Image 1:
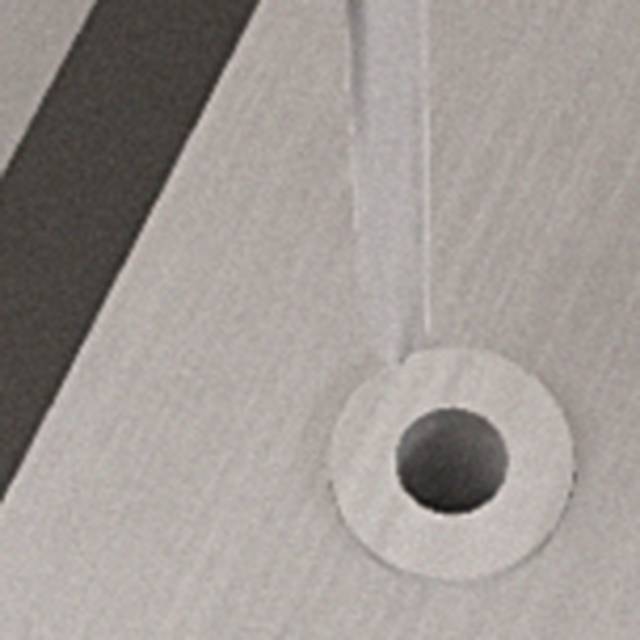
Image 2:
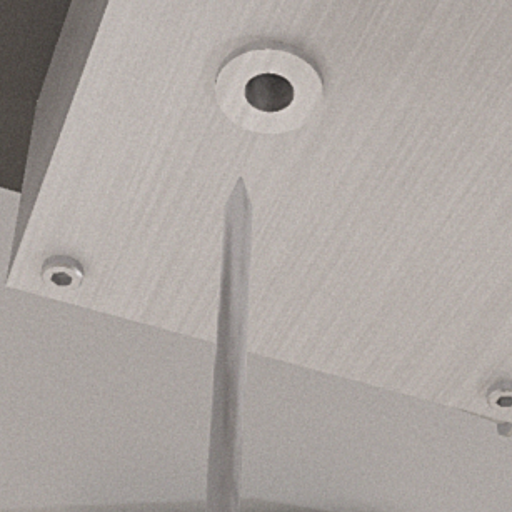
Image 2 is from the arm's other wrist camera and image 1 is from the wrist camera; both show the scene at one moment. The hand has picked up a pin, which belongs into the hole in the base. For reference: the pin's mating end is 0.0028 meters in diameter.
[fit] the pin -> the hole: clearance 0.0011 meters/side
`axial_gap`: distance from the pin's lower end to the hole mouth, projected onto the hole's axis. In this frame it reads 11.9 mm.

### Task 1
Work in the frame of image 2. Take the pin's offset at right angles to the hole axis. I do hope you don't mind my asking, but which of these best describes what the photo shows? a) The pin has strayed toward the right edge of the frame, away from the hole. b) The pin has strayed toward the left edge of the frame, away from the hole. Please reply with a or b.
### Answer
b
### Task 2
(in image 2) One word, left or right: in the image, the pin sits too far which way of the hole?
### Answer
left
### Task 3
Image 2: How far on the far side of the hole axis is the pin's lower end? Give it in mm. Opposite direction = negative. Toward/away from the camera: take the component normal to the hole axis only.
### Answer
0.3
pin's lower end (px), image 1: (394, 363)
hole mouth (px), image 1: (451, 461)
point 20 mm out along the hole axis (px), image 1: (454, 284)
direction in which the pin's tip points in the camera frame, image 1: [0.00, 0.46, 0.89]
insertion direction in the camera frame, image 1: [0.00, 0.46, 0.89]
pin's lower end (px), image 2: (240, 177)
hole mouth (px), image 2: (269, 92)
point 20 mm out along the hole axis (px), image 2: (263, 240)
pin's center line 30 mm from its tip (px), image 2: (226, 432)
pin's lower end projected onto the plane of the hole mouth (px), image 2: (245, 93)
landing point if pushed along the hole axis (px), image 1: (396, 462)
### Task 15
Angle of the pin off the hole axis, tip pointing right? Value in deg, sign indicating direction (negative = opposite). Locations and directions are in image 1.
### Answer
0
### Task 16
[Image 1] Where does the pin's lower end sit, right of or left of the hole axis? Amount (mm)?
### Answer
left, 2.4 mm
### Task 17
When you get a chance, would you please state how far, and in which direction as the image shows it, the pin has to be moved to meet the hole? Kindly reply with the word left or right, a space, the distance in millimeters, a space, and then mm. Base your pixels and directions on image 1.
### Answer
right 2.4 mm
